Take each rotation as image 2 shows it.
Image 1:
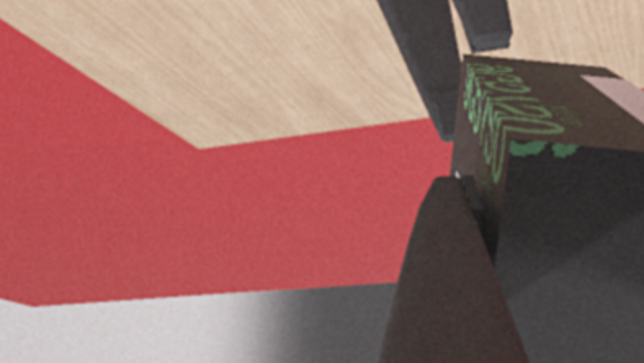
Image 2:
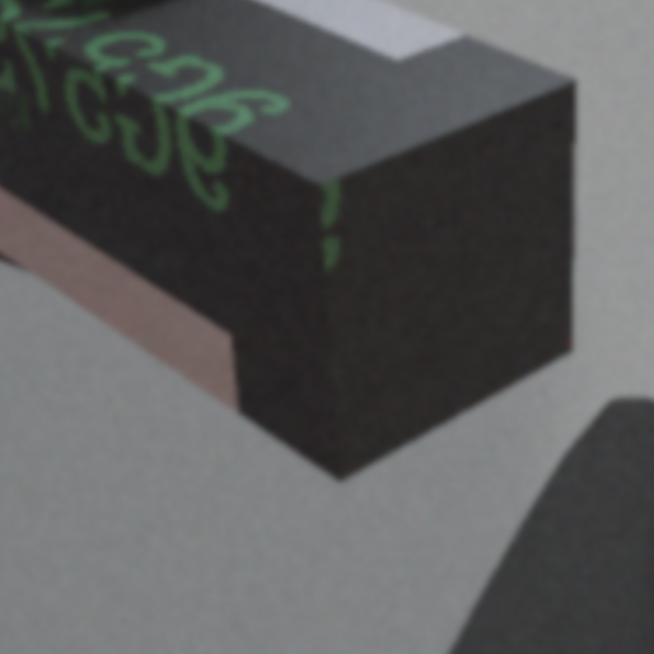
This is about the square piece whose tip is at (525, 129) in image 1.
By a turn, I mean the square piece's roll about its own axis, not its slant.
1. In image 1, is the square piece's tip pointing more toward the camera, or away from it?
Away
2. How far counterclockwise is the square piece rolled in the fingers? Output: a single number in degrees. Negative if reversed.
6
